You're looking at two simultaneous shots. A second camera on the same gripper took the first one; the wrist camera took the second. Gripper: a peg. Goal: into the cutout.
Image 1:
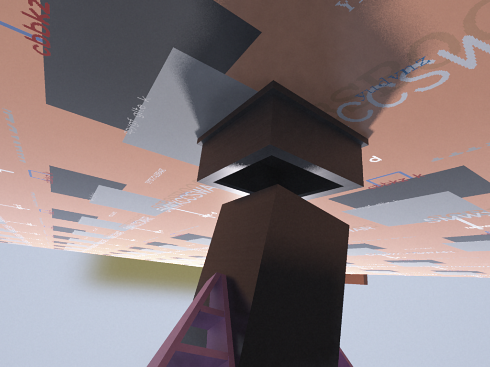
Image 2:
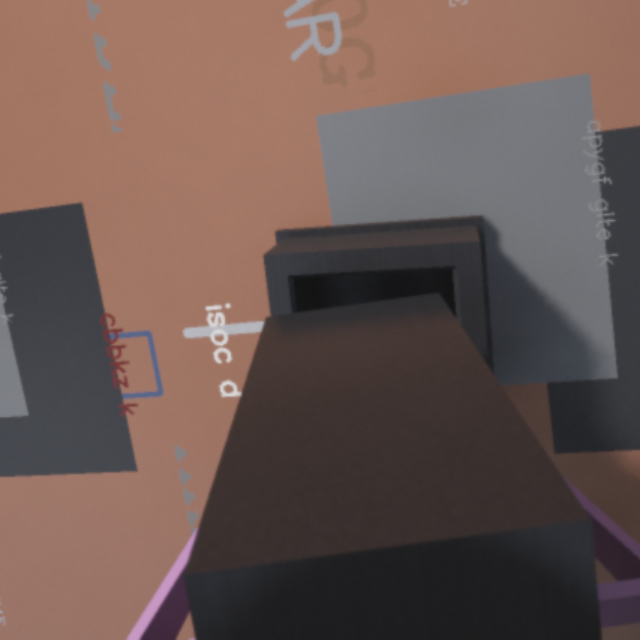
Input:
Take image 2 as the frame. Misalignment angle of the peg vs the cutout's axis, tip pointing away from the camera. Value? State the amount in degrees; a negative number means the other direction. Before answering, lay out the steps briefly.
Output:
Tip at (363, 386)
50 mm back along its center line: (387, 555)
If it were straight, that would be at (314, 559)
The difference has a component of 23.2 px towards the camera
At about 6.96 px/mm, that's 23.2 / 6.96 = 3.3 mm
Its back end leans asin(3.3 / 50) = 4° that way, so its tip points away from the camera
So: +4
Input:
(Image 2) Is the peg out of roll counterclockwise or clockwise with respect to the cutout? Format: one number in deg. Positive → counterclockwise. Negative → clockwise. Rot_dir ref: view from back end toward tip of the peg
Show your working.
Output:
Across its tip, its midline runs from (279, 398) to (448, 375)
Matched to the cutout, that would run from (278, 395) to (449, 378)
So it's rolled about 2° counterclockwise
So: +2
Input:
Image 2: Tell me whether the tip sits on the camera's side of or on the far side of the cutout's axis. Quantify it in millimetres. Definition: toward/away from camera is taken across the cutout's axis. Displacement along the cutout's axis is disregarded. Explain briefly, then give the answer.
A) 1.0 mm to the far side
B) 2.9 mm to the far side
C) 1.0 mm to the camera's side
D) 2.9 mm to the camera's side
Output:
Image 2: tip at (363, 386), cutout at (377, 352)
Image 1: tip at (282, 214), cutout at (275, 184)
Let g be the gap along the axis, d the offset away from image 2's camera, and s the offset to the right in image 2
s ≈ -0.9 mm
In image 2 it looks 7.5 mm out along the axis: 0.39 g + 0.92 d + 0.01 s = 7.5
In image 1 it looks 11.4 mm out along the axis: 0.94 g - 0.17 d - 0.3 s = 11.4
Solving: g = 12.4 mm, d = 2.9 mm
So: B
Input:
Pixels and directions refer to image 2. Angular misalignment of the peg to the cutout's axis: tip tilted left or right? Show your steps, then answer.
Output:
Tip at (363, 386)
50 mm back along its center line: (387, 555)
If it were straight, that would be at (314, 559)
The difference has a component of 69.8 px right
At about 8.11 px/mm, that's 69.8 / 8.11 = 8.6 mm
Its back end leans asin(8.6 / 50) = 10° that way, so its tip points left
So: Left
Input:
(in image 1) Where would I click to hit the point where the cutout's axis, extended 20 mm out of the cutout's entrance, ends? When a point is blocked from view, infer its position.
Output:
(273, 233)
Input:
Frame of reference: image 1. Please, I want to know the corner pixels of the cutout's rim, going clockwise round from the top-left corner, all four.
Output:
(216, 182), (271, 157), (340, 186), (278, 202)
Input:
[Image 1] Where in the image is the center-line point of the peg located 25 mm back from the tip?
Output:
(269, 279)
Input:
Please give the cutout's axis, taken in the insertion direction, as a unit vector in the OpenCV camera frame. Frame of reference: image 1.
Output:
[0.09, -0.94, 0.34]
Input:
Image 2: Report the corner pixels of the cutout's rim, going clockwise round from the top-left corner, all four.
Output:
(292, 279), (452, 270), (464, 425), (309, 427)
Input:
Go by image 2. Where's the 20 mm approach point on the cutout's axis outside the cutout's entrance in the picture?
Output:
(367, 391)
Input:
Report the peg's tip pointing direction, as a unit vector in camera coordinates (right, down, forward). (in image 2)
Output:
[-0.01, -0.14, 0.99]
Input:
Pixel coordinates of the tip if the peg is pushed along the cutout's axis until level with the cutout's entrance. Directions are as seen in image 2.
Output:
(370, 362)
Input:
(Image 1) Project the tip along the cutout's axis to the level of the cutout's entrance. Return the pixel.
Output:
(283, 184)
